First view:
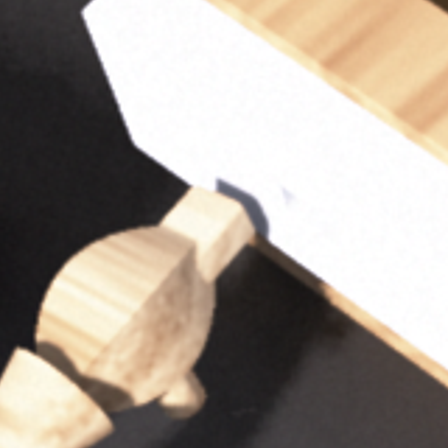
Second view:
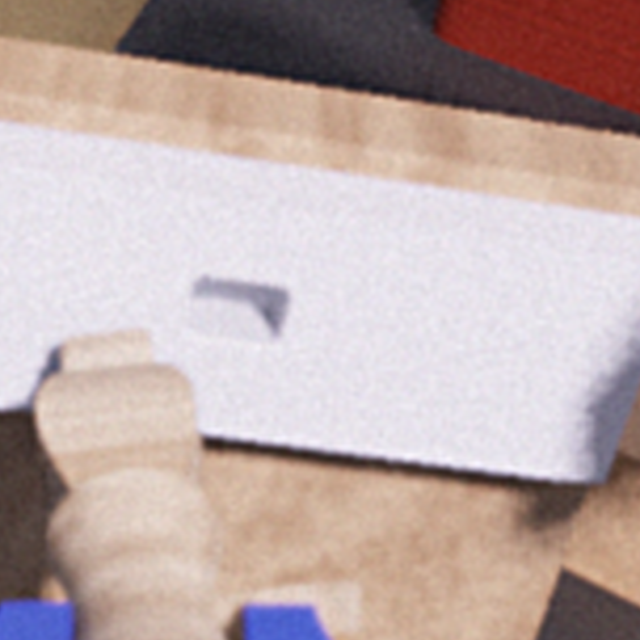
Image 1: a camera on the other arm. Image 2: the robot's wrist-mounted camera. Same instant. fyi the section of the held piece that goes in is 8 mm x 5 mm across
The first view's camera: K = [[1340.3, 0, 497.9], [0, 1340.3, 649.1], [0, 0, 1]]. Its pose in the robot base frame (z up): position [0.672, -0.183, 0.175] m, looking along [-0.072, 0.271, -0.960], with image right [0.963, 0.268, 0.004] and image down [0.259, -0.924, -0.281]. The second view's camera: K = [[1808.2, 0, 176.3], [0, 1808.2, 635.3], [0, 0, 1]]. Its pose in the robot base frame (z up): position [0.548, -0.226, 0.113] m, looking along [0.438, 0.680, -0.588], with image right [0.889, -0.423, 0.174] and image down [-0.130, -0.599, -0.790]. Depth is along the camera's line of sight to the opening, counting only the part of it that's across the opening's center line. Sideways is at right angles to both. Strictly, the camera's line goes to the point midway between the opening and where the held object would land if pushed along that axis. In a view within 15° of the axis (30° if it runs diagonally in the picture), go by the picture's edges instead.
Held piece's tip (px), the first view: [226, 207]
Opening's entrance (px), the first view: [310, 219]
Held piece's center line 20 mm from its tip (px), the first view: [117, 331]
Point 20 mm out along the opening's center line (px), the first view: [193, 342]
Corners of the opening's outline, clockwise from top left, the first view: [277, 182], [337, 225], [342, 255], [284, 213]
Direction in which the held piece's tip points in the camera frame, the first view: [0.58, -0.79, 0.23]
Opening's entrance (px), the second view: [237, 313]
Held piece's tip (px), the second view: [107, 354]
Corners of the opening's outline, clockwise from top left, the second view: [194, 276], [292, 290], [279, 349], [182, 335]
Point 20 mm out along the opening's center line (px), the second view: [256, 428]
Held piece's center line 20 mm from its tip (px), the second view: [125, 477]
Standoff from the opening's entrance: 3 mm
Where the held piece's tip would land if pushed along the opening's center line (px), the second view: [107, 337]
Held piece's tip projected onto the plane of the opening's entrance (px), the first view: [243, 189]

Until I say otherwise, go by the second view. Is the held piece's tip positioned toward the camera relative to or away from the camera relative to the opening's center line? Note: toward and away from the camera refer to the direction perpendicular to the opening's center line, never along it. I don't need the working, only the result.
Away

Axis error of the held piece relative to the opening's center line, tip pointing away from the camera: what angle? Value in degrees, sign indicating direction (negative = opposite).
-1.0

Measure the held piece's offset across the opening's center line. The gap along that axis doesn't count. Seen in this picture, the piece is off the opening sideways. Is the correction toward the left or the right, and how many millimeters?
Toward the right, 12 mm

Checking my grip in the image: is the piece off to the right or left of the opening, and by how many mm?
Left, 12 mm

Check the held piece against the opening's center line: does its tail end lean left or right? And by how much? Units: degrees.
2.9 deg right

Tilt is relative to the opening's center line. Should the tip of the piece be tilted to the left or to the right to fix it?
The tip should be tilted to the right.

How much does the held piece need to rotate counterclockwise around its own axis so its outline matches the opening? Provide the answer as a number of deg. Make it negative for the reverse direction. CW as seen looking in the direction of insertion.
-14.8

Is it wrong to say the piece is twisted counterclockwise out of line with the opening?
No

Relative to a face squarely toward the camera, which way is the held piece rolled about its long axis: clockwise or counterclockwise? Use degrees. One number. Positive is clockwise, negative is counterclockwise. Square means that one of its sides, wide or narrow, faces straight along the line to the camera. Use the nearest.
1.2

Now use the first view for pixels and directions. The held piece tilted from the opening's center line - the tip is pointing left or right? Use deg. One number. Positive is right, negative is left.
-2.8

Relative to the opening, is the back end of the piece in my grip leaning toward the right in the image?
Yes
